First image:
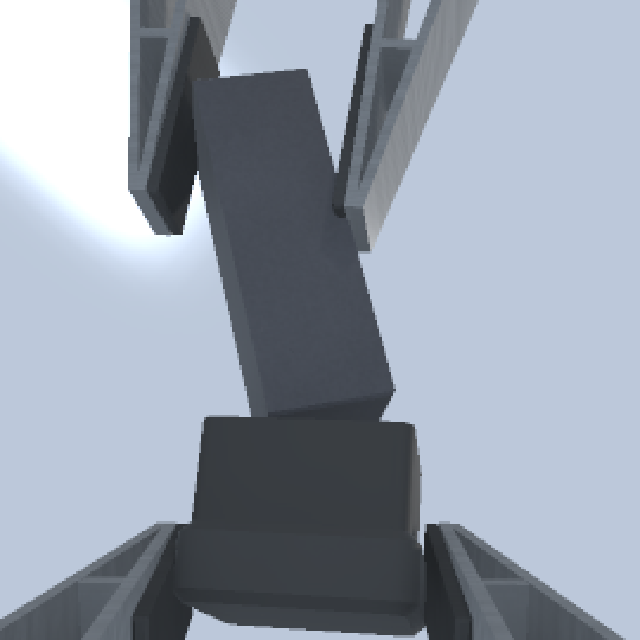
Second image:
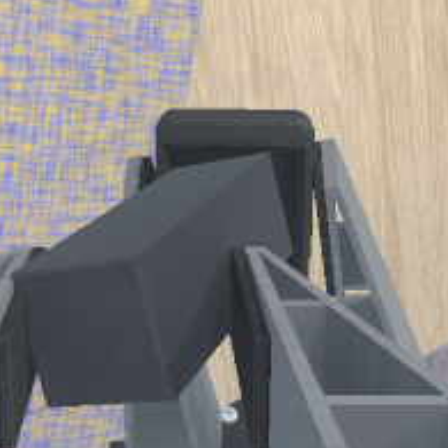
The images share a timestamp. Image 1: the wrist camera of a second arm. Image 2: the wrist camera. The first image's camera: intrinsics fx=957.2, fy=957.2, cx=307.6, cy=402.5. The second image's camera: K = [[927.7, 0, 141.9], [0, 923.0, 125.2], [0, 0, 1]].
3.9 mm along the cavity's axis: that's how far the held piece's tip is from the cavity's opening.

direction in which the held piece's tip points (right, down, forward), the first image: [0.22, 0.92, -0.33]
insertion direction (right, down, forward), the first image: [-0.08, 0.95, -0.31]
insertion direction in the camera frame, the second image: [0.11, -0.19, 0.98]

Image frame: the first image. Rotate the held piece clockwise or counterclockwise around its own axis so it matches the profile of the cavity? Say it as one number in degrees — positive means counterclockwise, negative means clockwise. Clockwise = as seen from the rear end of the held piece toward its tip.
-15

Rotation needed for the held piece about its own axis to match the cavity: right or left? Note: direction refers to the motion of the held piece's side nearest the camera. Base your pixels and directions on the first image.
left

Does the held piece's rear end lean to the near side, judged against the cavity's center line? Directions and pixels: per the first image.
no

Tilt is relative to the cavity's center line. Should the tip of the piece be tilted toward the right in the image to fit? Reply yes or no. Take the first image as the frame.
no

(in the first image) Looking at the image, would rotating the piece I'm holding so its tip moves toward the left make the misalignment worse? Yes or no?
No
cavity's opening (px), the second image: [232, 214]
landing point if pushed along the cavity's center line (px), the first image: [323, 452]

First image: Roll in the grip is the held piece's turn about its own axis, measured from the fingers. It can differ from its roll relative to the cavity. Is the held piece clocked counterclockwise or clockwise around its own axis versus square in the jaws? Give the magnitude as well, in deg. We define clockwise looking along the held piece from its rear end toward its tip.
counterclockwise, 15°
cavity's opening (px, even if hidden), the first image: [319, 448]
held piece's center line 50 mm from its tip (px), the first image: [255, 141]
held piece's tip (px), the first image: [325, 426]

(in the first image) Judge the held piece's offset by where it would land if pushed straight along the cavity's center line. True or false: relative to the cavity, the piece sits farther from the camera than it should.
True

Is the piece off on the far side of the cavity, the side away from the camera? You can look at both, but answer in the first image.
Yes
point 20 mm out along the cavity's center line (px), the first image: [329, 319]
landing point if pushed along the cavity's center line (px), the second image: [233, 203]

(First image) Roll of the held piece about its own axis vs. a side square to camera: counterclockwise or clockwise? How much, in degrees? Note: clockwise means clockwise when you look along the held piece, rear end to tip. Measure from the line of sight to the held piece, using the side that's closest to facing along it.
counterclockwise, 12°
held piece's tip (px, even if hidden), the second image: [233, 209]
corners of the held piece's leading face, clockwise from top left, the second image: [177, 170], [267, 154], [291, 249], [200, 260]
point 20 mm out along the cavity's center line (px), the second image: [230, 249]
